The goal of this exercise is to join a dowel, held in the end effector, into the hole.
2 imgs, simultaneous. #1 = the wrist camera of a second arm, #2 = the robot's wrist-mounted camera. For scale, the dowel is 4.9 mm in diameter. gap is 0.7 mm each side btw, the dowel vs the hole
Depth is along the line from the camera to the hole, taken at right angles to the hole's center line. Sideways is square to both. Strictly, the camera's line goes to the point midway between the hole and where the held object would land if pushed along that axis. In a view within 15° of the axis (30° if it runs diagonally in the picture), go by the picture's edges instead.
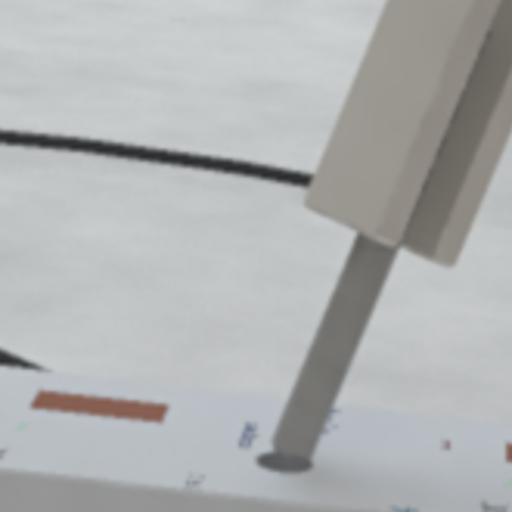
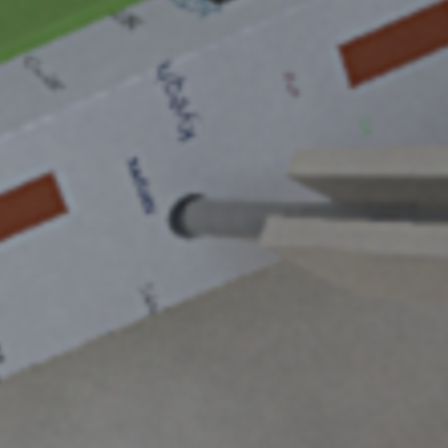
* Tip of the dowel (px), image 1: x=288, y=455
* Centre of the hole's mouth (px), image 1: x=284, y=462
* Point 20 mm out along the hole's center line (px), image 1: x=300, y=285
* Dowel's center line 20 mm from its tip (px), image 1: x=360, y=284
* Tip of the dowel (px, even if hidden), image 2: x=197, y=217
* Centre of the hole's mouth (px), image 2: x=192, y=216
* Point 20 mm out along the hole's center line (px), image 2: x=263, y=281
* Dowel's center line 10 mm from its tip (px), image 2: x=245, y=219
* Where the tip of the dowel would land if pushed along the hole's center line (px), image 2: x=195, y=214
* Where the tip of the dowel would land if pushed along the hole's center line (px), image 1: x=288, y=462

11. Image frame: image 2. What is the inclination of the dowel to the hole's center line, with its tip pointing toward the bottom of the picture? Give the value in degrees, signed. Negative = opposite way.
21

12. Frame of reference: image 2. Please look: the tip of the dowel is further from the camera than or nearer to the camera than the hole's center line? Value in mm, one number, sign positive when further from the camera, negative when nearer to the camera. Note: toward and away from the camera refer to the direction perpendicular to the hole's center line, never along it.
0.1

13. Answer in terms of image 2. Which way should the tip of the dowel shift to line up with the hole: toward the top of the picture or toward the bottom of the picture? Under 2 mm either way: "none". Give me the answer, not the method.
none

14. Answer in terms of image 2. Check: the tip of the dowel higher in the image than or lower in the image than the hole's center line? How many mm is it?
Higher, 0.4 mm
